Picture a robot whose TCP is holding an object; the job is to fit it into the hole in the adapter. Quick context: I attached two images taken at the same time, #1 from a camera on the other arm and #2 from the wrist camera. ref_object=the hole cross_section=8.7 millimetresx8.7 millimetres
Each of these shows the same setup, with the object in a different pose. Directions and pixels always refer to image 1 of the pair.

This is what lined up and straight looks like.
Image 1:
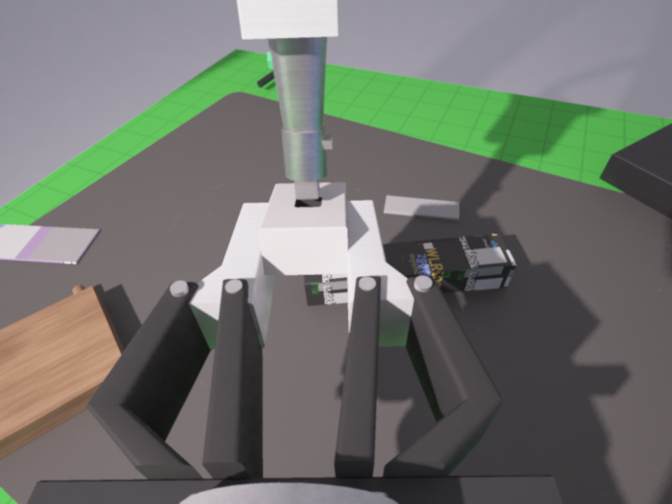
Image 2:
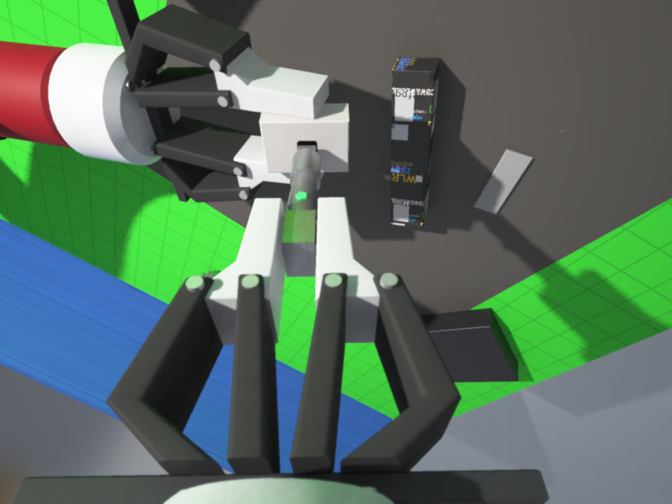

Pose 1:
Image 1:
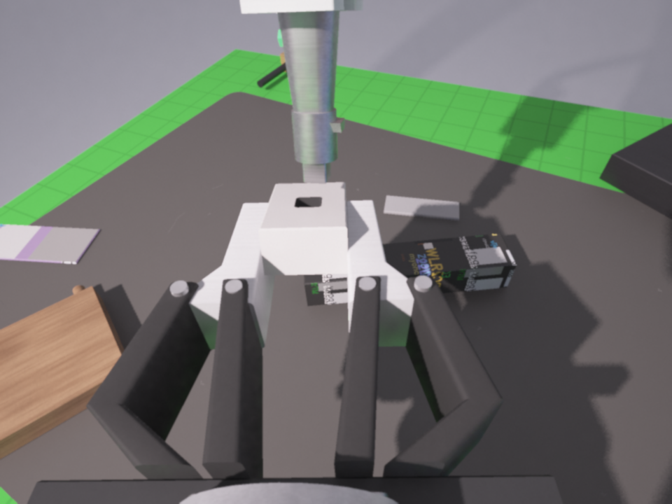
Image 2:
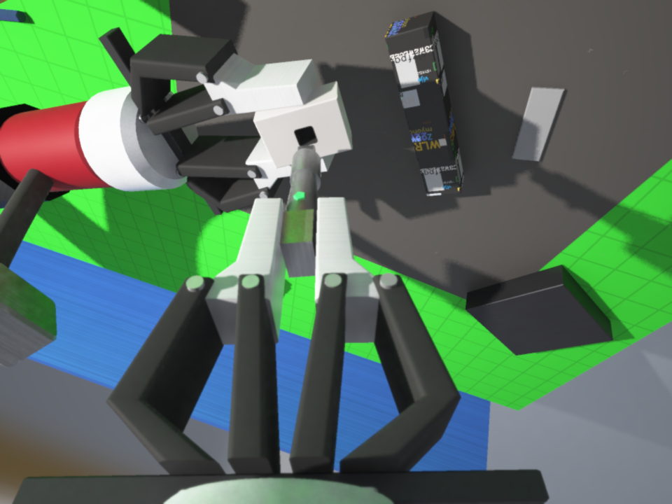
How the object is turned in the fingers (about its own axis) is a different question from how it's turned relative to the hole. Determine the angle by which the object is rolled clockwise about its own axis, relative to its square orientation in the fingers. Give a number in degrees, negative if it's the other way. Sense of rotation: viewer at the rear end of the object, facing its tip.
-5
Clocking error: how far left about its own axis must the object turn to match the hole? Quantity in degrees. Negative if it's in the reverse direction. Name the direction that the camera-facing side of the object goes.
-11
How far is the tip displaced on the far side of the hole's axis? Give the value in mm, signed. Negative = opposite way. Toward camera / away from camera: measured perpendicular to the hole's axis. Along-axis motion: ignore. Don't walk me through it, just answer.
-0.5
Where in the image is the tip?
(317, 179)
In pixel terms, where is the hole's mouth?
(308, 202)
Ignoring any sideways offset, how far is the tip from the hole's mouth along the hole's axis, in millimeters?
7.9 mm
